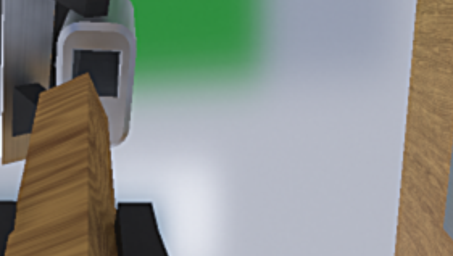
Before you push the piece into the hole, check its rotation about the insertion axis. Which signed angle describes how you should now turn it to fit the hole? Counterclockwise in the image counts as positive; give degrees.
-26°

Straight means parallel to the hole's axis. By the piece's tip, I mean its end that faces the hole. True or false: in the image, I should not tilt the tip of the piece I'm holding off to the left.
True

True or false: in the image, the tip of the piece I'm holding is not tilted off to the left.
False

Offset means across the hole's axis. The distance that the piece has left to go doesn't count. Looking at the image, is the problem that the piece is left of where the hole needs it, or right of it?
It's left of it.

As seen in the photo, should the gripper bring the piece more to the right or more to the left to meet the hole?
It should bring it more to the right.

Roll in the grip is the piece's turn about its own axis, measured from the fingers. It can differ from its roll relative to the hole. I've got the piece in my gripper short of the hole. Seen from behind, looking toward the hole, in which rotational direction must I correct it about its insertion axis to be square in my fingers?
Clockwise

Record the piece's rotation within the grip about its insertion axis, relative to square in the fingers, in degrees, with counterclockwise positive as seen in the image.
+26°

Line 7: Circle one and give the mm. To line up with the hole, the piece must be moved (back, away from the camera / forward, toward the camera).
Forward, toward the camera, 1.4 mm

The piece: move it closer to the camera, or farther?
Closer

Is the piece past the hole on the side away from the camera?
Yes
